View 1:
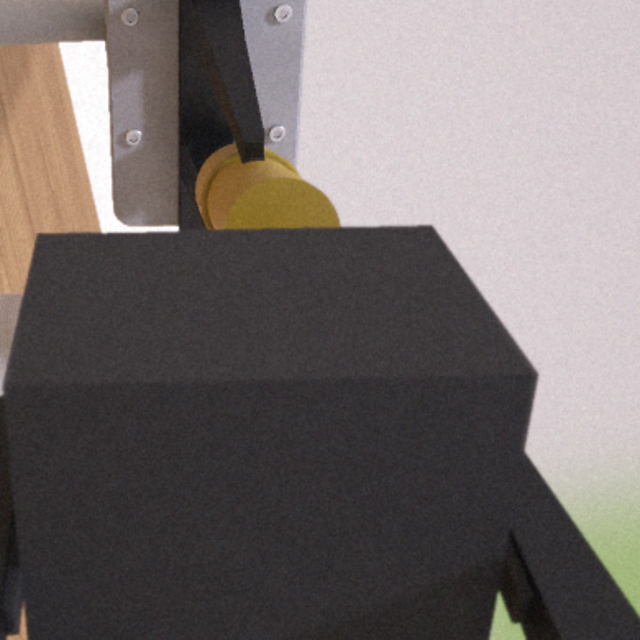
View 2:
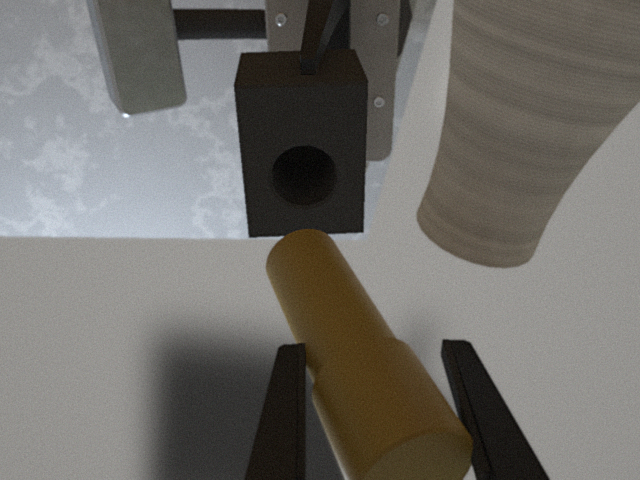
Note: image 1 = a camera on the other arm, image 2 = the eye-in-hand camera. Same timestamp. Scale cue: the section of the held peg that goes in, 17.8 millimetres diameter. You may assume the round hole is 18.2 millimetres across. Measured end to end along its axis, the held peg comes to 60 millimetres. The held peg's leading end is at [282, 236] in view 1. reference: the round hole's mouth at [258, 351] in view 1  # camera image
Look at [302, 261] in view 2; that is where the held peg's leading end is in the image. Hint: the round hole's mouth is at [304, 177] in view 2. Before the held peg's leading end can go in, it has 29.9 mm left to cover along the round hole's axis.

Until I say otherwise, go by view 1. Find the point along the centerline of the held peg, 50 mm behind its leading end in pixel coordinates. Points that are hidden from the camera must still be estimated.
[248, 195]

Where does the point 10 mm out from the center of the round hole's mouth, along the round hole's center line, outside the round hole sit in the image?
[249, 311]

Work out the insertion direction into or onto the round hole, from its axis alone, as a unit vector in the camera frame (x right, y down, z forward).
[0.01, 0.42, -0.91]

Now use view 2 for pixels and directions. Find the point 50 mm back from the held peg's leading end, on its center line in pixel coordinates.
[389, 425]

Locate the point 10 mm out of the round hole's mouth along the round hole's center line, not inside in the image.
[305, 194]

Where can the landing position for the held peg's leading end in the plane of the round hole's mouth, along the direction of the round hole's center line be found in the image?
[298, 200]

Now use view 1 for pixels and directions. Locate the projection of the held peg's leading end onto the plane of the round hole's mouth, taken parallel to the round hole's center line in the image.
[317, 337]

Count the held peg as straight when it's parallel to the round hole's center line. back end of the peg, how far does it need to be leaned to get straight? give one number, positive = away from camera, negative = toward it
-15°

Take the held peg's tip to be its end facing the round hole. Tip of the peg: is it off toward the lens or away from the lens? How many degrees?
Toward the lens, 15°

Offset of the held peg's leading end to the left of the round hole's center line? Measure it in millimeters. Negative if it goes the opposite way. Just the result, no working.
-7

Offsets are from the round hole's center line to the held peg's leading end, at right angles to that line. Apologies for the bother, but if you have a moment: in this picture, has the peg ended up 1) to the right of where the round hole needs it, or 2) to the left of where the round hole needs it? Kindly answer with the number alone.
1

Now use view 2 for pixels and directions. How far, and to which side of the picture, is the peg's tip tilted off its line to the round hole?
15° to the left

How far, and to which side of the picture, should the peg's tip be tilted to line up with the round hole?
15° to the right
